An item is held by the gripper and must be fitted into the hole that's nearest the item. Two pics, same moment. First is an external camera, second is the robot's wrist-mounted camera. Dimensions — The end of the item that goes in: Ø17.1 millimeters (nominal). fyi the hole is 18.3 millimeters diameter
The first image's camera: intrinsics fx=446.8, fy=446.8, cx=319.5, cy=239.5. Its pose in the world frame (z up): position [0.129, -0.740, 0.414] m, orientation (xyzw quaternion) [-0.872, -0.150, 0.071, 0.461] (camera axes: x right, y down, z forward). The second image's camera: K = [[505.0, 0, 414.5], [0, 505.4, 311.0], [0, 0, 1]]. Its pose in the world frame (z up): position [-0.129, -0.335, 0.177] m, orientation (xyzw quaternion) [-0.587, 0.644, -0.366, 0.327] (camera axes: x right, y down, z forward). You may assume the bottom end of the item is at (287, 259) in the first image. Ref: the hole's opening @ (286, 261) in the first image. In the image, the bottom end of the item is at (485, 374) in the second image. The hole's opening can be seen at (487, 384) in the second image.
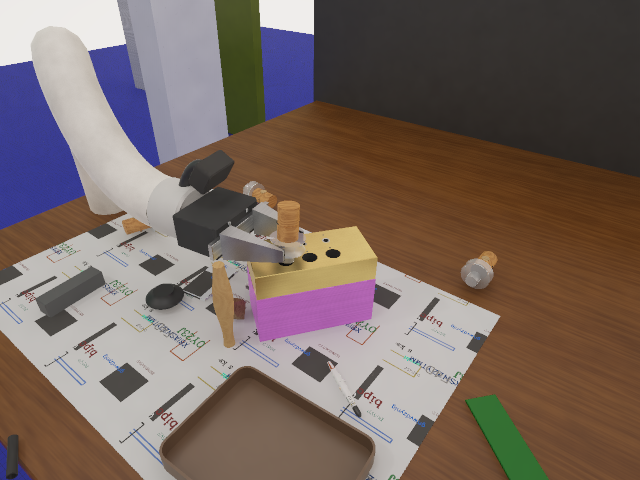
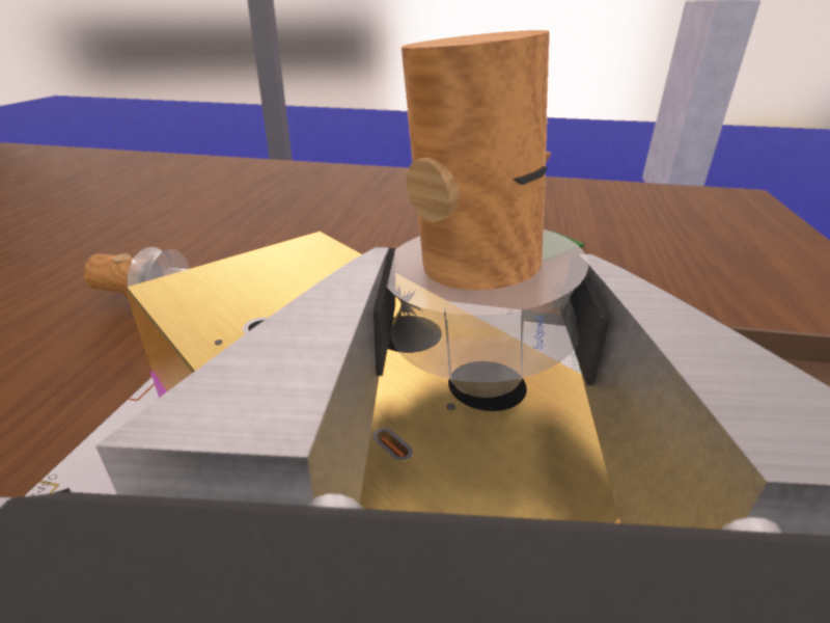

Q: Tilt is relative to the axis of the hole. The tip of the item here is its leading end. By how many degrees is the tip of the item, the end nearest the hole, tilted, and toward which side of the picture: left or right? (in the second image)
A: 6° to the right
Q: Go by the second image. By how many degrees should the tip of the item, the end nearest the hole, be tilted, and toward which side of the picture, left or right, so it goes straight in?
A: 6° to the left
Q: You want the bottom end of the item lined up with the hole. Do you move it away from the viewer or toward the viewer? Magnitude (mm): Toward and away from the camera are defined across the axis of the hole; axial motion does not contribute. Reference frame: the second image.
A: toward, 1.1 mm
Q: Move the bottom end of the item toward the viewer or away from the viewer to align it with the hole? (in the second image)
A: toward
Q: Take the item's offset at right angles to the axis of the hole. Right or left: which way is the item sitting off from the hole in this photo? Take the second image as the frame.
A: left
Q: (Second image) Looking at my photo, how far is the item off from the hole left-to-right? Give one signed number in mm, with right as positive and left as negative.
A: -0.6 mm
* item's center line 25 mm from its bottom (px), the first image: (287, 241)
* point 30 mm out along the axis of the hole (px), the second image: (499, 269)
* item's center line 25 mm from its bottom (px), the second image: (482, 279)
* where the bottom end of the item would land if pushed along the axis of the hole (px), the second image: (485, 381)
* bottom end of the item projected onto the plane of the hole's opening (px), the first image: (287, 261)
